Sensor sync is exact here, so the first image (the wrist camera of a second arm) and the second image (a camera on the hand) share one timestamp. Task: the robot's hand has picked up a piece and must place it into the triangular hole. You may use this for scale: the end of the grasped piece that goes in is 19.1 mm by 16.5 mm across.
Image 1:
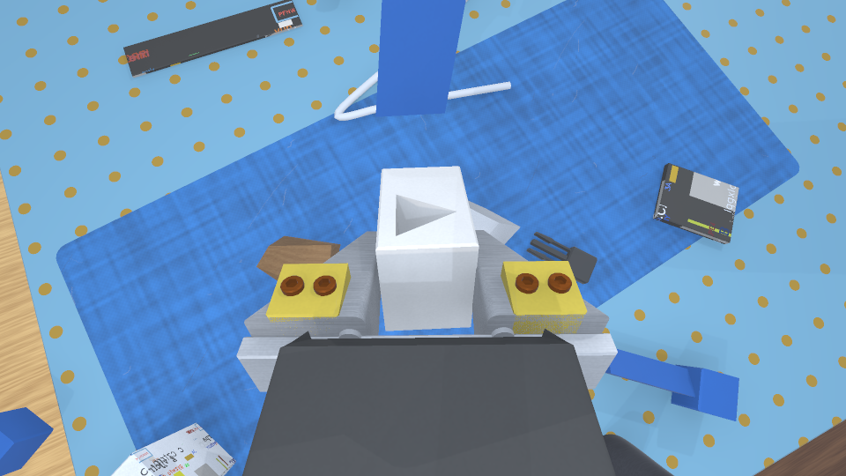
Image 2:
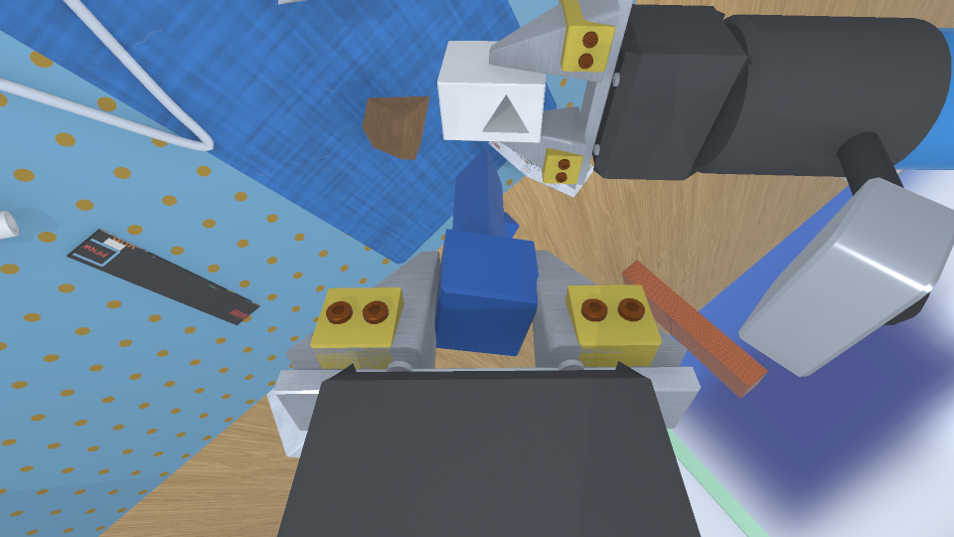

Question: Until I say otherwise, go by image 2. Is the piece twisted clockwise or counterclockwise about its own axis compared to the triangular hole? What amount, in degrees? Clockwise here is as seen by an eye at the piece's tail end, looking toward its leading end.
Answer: clockwise, 11.8 deg

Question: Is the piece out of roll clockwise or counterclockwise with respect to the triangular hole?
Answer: clockwise

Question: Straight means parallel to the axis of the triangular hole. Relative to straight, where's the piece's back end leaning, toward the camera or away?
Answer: It's leaning toward the camera.

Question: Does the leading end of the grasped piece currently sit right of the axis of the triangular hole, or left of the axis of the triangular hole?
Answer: left

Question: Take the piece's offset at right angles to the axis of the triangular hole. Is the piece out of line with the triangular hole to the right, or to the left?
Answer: left

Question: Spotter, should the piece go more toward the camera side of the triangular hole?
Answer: Yes

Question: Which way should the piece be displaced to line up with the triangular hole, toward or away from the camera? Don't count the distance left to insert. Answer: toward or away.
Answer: toward

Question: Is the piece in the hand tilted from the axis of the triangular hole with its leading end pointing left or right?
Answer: left

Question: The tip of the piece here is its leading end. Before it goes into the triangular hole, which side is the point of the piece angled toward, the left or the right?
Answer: It's angled toward the left.
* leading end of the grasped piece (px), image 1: (404, 105)
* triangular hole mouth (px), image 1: (416, 213)
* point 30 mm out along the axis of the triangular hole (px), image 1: (413, 116)
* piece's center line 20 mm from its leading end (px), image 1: (413, 23)
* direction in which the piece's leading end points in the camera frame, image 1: [-0.13, 0.71, 0.70]
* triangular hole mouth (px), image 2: (505, 120)
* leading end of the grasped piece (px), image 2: (481, 169)
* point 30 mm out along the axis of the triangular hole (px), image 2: (501, 165)
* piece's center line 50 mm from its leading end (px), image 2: (482, 254)
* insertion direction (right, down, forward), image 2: [0.10, -0.80, 0.60]
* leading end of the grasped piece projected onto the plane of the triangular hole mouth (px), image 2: (487, 124)
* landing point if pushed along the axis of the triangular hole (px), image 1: (408, 198)
